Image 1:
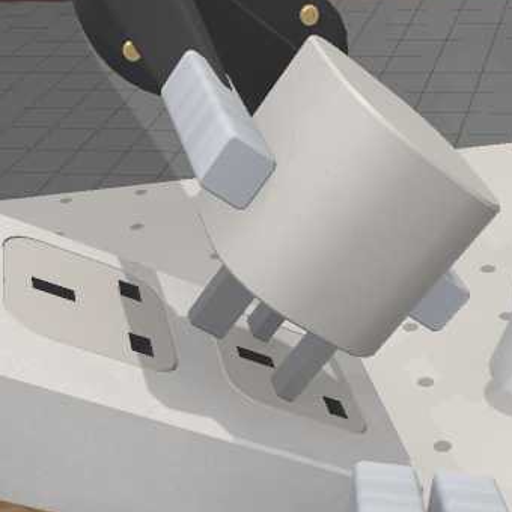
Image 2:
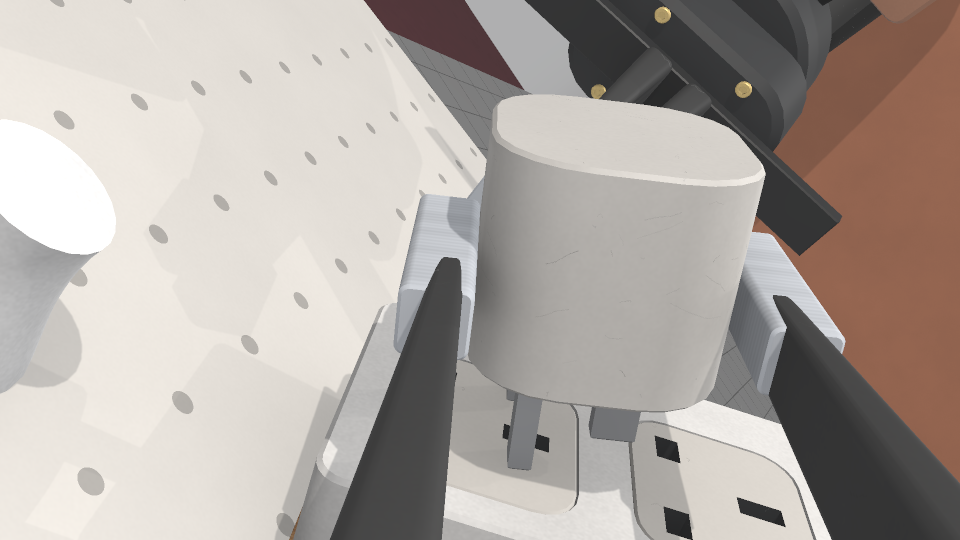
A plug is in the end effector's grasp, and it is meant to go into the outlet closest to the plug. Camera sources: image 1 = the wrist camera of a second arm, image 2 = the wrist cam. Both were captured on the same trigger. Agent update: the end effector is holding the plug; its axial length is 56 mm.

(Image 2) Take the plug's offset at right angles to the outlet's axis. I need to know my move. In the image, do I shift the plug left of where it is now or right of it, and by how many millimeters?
Left of it, 14.2 mm
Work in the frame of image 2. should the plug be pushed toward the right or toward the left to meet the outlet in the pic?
toward the left
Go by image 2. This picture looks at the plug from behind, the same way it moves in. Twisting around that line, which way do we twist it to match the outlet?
Clockwise.
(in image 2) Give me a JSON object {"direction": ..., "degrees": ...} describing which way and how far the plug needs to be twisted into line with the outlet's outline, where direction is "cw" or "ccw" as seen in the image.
{"direction": "cw", "degrees": 4}
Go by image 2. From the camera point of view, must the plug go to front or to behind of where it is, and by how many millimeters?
To front, 4.7 mm
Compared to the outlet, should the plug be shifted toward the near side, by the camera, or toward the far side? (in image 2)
Toward the near side, 4.7 mm.
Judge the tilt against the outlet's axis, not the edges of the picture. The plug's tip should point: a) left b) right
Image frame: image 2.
a
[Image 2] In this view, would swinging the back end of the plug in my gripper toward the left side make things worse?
Yes
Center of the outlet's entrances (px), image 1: (286, 367)
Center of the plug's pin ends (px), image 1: (232, 342)
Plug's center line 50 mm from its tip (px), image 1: (387, 145)
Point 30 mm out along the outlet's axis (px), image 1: (352, 248)
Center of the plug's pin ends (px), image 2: (569, 431)
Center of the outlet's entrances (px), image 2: (486, 425)
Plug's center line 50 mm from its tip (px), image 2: (617, 167)
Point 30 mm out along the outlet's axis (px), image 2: (539, 281)
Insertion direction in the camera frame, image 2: [-0.29, 0.86, 0.41]
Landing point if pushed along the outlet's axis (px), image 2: (564, 442)
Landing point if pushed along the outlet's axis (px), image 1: (227, 352)
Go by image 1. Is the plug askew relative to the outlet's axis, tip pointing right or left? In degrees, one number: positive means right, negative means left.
-10
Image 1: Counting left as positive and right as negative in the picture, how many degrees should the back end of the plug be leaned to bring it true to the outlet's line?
10°
